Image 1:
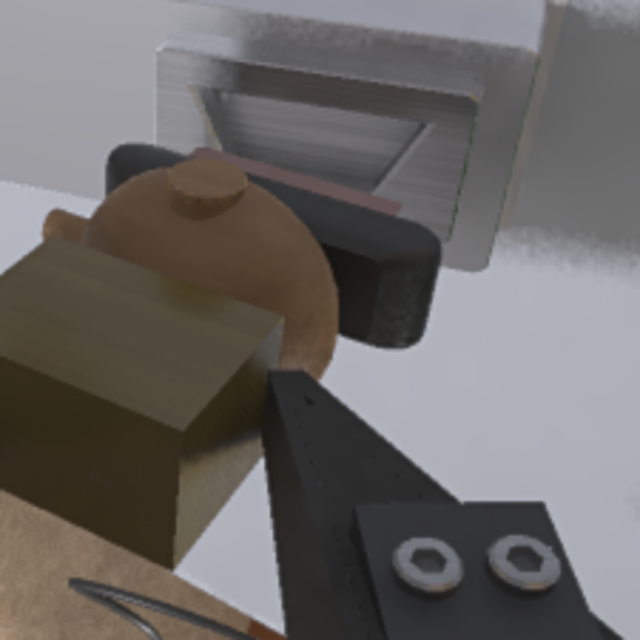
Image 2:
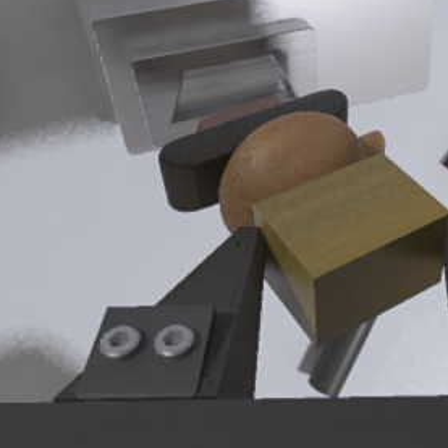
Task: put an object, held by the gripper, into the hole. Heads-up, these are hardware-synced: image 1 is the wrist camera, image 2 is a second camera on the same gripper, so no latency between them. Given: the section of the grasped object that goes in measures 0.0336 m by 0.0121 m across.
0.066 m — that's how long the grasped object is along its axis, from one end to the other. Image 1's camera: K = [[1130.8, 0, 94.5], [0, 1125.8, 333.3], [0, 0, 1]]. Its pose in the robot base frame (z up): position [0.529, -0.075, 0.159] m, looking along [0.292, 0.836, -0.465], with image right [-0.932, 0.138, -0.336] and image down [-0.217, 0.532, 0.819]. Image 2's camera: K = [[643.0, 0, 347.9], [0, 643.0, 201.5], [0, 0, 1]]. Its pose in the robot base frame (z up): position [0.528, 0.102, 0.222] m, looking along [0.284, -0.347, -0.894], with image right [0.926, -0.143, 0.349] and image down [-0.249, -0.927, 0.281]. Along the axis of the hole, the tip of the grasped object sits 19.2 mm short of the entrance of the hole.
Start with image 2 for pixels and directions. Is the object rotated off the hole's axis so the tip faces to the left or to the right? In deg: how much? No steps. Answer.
Left, 10°
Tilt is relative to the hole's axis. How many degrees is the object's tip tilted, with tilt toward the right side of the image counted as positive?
-10°
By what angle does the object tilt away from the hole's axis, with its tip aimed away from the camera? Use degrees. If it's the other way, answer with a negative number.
-7
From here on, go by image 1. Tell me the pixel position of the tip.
(295, 206)
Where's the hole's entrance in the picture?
(302, 147)
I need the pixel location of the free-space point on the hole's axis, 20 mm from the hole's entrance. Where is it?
(272, 210)
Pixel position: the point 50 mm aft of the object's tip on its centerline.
(125, 375)
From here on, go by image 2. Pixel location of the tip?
(239, 125)
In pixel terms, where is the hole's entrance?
(233, 88)
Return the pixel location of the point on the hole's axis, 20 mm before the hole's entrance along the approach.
(251, 120)
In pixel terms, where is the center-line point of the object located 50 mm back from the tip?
(340, 234)
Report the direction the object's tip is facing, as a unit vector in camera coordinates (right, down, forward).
[-0.55, -0.55, 0.62]
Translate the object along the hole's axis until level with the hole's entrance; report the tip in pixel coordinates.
(222, 94)
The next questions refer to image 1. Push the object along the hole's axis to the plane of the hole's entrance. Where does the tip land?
(322, 146)
